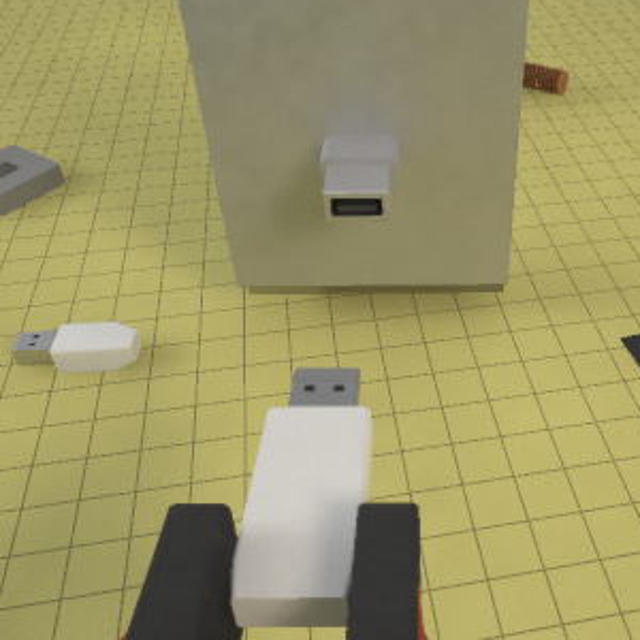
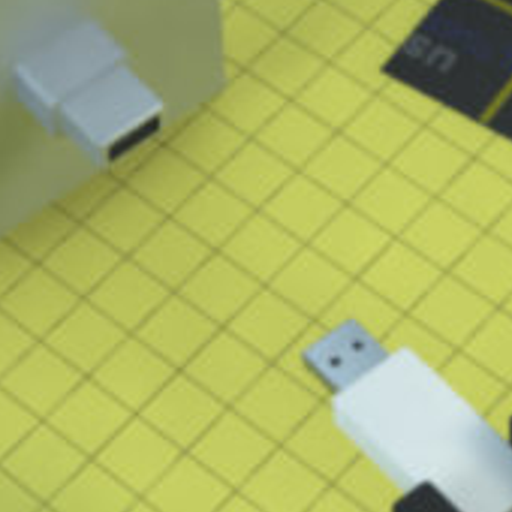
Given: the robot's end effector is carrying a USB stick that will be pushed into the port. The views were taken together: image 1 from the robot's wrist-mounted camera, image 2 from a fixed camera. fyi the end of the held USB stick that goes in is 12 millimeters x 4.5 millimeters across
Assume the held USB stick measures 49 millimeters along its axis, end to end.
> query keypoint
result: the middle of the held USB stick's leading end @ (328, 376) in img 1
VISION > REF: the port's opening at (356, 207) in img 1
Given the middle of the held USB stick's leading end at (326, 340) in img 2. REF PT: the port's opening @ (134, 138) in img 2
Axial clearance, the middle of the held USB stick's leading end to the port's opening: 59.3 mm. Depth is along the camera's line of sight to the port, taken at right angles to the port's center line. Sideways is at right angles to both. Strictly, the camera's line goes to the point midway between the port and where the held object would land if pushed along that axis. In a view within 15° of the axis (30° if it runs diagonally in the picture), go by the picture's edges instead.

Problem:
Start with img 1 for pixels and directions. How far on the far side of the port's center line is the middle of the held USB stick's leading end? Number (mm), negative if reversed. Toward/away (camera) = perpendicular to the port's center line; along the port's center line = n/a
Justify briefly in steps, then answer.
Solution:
Img 1: leading end at (328, 376), port at (356, 207)
Img 2: leading end at (326, 340), port at (134, 138)
Let g be the gap along the axis, d the offset away from img 1's camera, and s the offset to the right in img 1
s ≈ -1.6 mm
In img 1 it looks 32.0 mm out along the axis: 0.55 g + 0.84 d + 0.01 s = 32.0
In img 2 it looks 50.9 mm out along the axis: 0.87 g + 0.42 d + 0.26 s = 50.9
Solving: g = 59.3 mm, d = -0.7 mm
Answer: -0.7

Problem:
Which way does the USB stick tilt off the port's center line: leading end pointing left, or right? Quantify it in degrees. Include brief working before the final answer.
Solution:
Leading end at (328, 376)
30 mm back along its center line: (308, 503)
If it were straight, that would be at (311, 511)
The difference has a component of 3.8 px left
At about 6.4 px/mm, that's 3.8 / 6.4 = 0.6 mm
Its tail end leans asin(0.6 / 30) = 1° that way, so its leading end points right
Answer: 1 degree right

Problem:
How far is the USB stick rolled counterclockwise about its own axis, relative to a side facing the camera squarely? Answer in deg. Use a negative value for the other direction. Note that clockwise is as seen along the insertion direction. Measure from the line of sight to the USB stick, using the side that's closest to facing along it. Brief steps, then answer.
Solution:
Across its leading end, its midline runs from (296, 376) to (360, 376)
Square to the camera, that would run from (296, 371) to (360, 380)
So it's rolled about 11° counterclockwise
Answer: 11

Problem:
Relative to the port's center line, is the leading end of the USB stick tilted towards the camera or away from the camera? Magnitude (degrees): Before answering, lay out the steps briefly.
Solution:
If it were straight, the USB stick would be seen about 46° from end-on
It's seen about 42° from end-on
Its tail end leans 46 - 42 = 4° towards the camera, so its leading end points away from the camera
Answer: 4 degrees away
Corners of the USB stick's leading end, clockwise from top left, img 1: (295, 367), (359, 367), (361, 385), (297, 385)
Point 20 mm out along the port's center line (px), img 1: (350, 255)
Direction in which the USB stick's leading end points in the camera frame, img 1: [-0.01, -0.59, 0.81]
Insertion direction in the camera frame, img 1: [-0.02, -0.64, 0.77]
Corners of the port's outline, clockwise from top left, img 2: (107, 147), (158, 113), (160, 129), (109, 163)
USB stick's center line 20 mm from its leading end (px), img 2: (398, 411)
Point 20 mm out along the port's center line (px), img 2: (198, 203)
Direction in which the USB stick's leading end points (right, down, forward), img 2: [-0.59, -0.56, 0.58]
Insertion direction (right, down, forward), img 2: [-0.60, -0.60, 0.53]
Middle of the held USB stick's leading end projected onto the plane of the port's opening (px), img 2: (127, 139)
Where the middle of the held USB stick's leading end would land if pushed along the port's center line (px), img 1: (350, 204)
